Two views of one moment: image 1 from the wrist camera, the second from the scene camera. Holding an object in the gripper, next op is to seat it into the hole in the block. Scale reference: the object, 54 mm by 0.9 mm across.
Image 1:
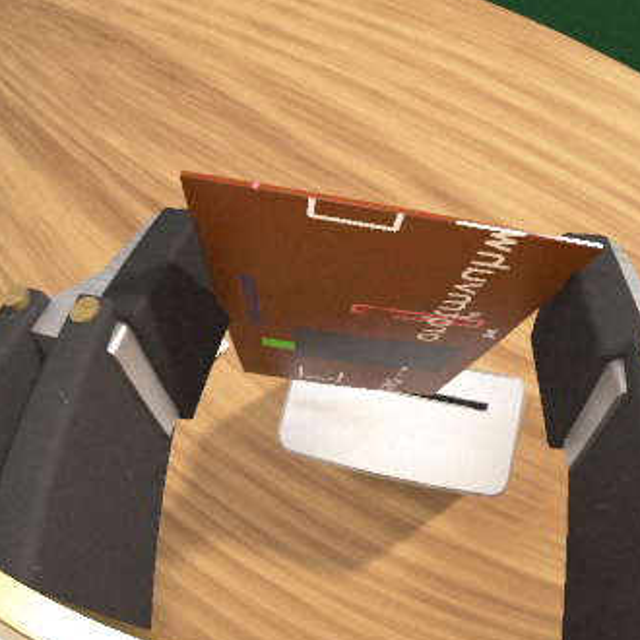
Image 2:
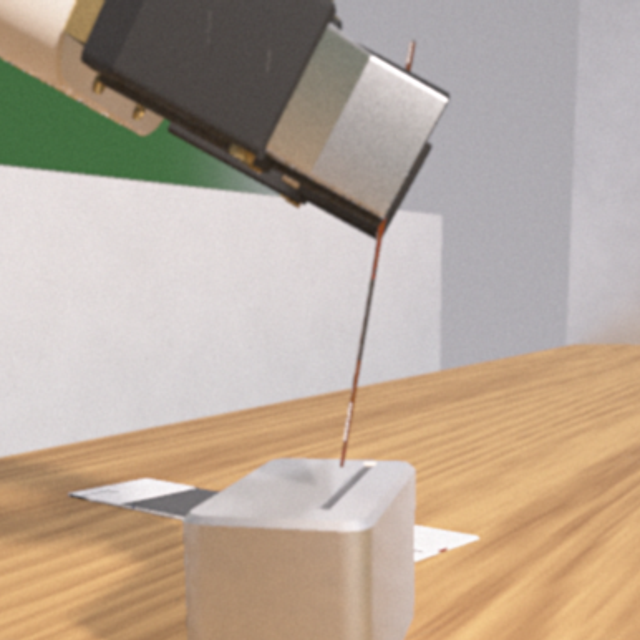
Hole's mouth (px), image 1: [397, 389]
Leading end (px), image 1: [339, 384]
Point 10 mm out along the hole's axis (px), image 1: [396, 386]
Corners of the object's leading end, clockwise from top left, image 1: [249, 369], [428, 392], [427, 395], [249, 372]
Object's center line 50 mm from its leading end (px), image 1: [362, 322]
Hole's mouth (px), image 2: [348, 483]
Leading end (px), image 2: [347, 425]
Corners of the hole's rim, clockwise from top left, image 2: [317, 508], [365, 463], [374, 463], [327, 509]
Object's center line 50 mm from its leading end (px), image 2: [382, 217]
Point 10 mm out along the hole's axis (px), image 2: [348, 440]
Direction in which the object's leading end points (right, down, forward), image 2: [-0.11, 0.90, 0.42]
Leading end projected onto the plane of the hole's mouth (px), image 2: [347, 471]
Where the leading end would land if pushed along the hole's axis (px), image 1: [344, 387]
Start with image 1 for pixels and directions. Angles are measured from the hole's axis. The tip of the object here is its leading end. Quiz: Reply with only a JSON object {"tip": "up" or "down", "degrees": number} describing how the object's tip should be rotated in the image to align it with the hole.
{"tip": "up", "degrees": 9}
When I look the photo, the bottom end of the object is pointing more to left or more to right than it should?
left
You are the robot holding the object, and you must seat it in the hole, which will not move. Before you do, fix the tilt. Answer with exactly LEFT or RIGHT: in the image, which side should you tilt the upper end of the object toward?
LEFT
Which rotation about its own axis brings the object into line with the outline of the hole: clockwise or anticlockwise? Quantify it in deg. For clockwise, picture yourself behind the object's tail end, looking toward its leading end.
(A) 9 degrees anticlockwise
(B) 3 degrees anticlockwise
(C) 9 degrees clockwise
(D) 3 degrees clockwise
C
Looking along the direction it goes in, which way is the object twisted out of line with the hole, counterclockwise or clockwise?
It's twisted 9° counterclockwise out of line.
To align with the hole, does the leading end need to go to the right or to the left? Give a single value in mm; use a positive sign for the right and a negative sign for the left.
+16
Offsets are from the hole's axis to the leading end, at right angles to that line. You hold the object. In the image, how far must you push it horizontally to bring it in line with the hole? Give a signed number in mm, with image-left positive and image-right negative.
-16 mm
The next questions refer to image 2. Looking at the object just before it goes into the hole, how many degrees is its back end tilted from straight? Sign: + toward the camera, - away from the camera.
+13°
